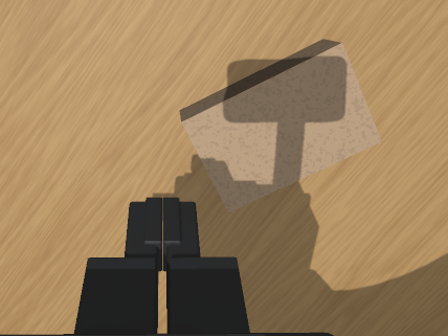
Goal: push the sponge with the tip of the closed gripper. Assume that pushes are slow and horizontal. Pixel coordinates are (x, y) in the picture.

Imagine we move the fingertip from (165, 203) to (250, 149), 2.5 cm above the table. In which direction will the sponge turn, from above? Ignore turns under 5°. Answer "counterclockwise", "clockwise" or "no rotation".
no rotation
